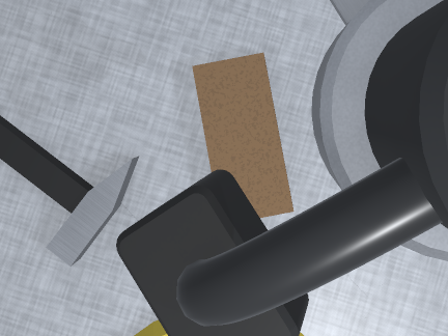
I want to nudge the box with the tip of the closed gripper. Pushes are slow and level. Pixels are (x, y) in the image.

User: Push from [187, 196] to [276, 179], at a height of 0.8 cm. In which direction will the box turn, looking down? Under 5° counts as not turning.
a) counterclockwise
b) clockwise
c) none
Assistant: a
